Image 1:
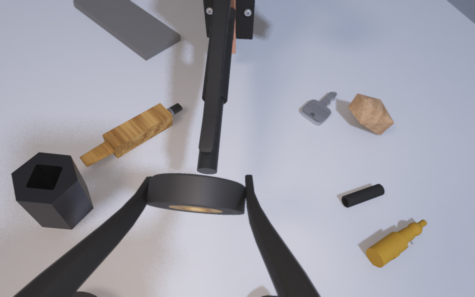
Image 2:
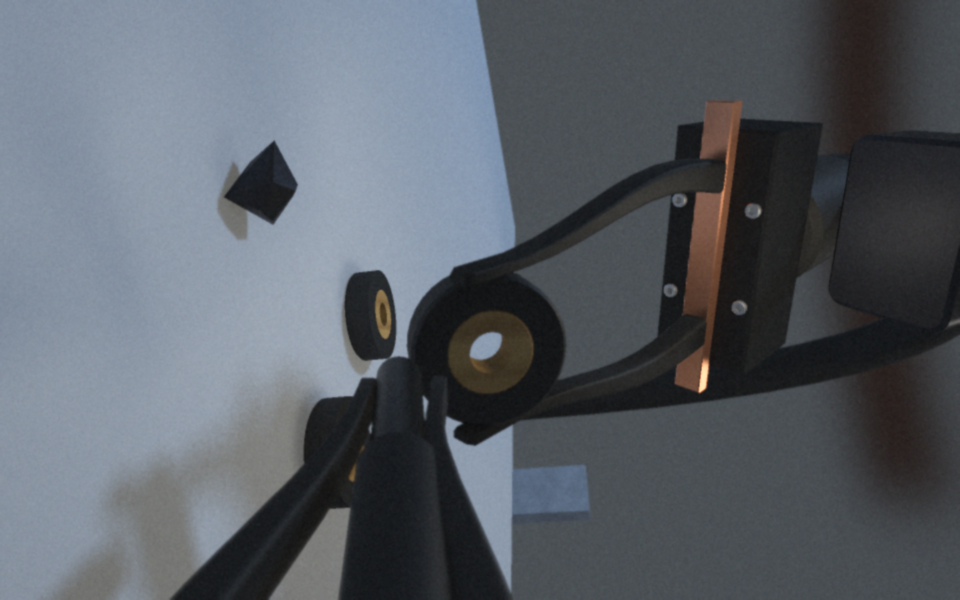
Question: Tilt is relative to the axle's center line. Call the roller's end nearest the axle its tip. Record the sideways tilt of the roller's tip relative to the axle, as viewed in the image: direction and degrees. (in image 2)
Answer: Right, 6°
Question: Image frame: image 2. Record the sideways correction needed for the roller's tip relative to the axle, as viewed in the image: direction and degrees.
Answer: Left, 6°
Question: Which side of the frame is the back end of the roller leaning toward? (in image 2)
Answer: Left
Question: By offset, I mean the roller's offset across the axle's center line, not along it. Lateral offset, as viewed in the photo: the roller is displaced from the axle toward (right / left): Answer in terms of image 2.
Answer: Right
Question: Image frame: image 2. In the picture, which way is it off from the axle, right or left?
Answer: right
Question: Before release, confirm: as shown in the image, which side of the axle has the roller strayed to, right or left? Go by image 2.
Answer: Right
